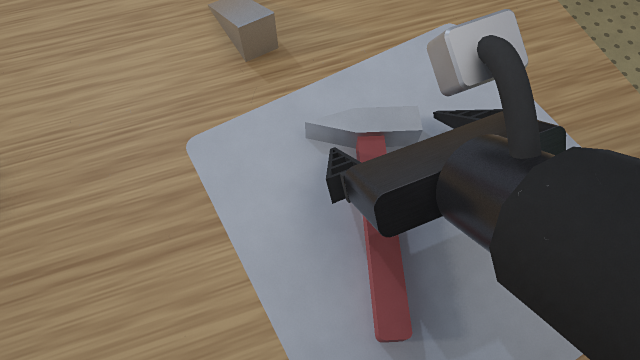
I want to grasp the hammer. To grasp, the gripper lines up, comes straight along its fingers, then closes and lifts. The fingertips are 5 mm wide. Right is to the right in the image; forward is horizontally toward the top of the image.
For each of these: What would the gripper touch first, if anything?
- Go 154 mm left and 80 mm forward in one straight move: The hammer
